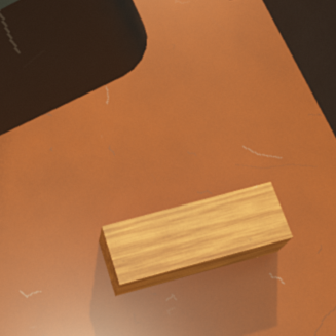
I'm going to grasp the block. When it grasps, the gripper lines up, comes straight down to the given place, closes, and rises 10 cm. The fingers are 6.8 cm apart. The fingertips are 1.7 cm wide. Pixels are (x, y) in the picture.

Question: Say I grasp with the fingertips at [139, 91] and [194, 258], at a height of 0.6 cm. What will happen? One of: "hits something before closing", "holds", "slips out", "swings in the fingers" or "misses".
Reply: hits something before closing
